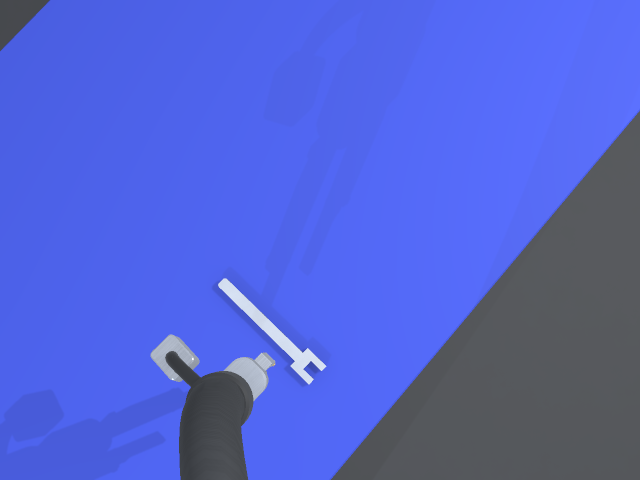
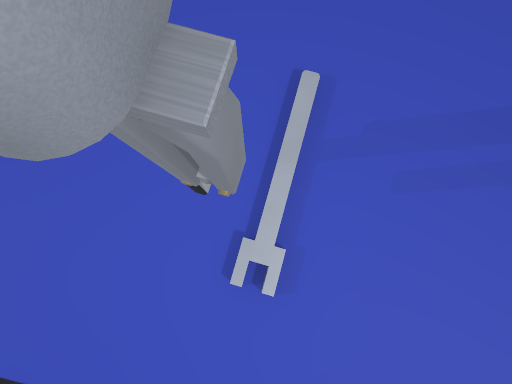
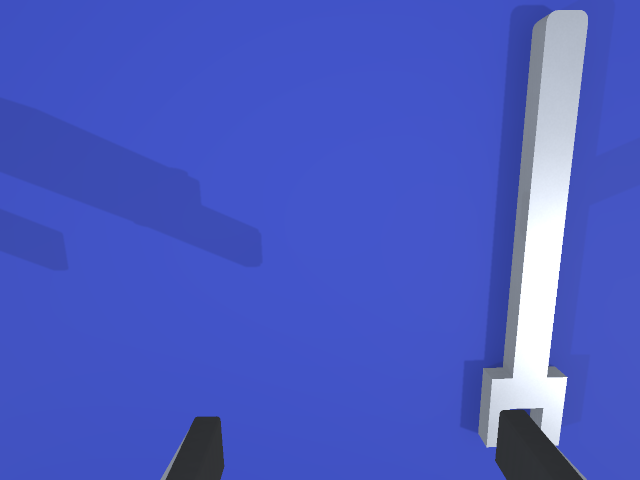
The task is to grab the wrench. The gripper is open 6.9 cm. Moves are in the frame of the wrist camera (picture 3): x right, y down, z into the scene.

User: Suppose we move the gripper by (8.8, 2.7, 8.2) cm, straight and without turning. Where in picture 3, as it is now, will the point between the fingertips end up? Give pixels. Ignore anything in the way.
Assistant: (526, 403)

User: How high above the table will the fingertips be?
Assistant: -0.6 cm

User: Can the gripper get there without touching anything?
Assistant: No.

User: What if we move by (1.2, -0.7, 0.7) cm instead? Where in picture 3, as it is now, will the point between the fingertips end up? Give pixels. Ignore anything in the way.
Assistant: (401, 399)

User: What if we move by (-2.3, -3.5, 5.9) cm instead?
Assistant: (287, 277)

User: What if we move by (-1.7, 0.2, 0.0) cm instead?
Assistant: (290, 447)
